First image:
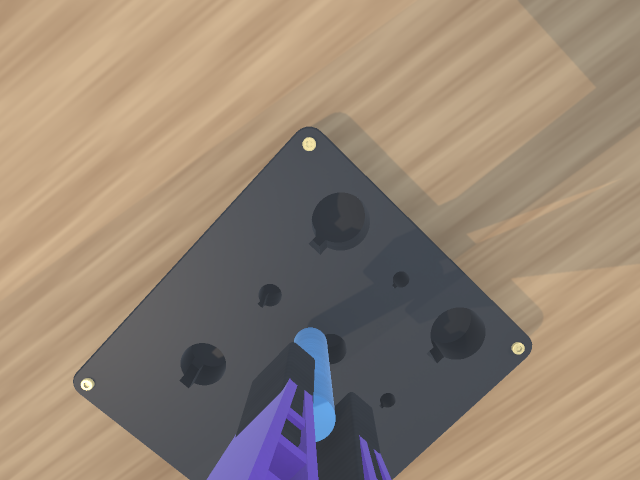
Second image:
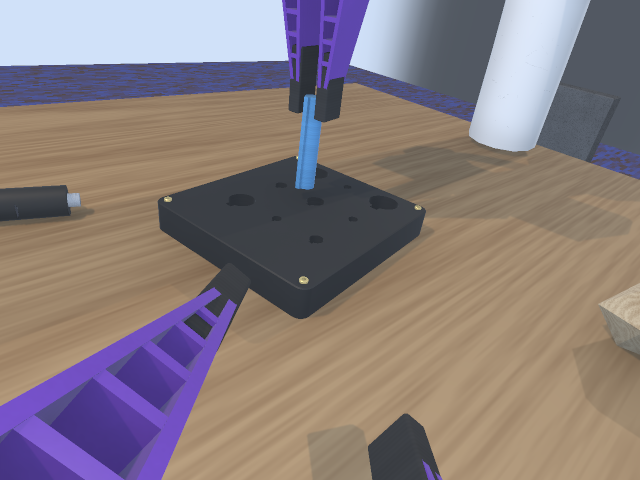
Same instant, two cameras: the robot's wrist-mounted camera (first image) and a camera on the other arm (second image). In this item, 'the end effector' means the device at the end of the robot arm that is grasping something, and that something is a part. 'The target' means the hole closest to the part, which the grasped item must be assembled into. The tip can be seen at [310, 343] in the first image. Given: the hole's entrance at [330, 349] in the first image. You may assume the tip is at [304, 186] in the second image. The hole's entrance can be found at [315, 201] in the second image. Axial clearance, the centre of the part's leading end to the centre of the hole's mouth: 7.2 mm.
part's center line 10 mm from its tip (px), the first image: [310, 353]
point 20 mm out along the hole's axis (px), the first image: [333, 375]
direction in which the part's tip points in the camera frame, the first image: [-0.02, -0.13, 0.99]
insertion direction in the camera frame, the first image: [-0.02, -0.20, 0.98]
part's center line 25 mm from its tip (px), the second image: [309, 145]
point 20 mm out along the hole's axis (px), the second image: [319, 170]
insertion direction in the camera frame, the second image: [-0.12, 0.85, 0.52]
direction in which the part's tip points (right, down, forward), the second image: [-0.12, 0.89, 0.45]
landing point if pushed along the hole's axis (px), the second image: [303, 196]
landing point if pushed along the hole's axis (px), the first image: [310, 335]
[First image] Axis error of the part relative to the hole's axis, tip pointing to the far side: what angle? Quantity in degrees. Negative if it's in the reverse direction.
4
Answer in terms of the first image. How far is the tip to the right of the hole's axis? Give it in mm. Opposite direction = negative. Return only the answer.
-7
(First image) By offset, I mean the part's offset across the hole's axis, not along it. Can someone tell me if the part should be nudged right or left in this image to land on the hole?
It should be nudged right.
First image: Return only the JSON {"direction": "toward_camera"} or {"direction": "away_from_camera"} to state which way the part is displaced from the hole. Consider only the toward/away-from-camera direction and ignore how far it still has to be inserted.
{"direction": "toward_camera"}
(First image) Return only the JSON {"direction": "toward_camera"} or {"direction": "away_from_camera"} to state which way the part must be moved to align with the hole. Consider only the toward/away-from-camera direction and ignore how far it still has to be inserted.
{"direction": "away_from_camera"}
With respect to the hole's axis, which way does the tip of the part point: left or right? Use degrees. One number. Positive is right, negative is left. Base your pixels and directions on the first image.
0
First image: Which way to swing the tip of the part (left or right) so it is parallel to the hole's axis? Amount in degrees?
0°
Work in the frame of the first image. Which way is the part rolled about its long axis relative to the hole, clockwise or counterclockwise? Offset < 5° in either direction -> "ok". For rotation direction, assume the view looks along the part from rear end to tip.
ok
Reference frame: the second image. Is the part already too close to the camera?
No
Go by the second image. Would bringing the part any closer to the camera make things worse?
No
